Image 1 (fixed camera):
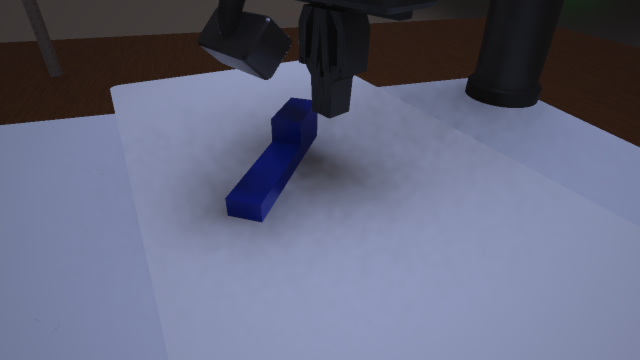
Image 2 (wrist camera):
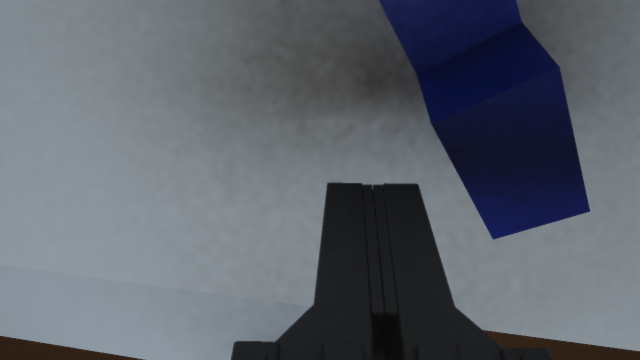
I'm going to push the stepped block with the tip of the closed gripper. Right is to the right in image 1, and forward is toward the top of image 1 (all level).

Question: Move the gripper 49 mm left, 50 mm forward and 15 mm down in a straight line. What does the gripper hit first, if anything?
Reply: The stepped block
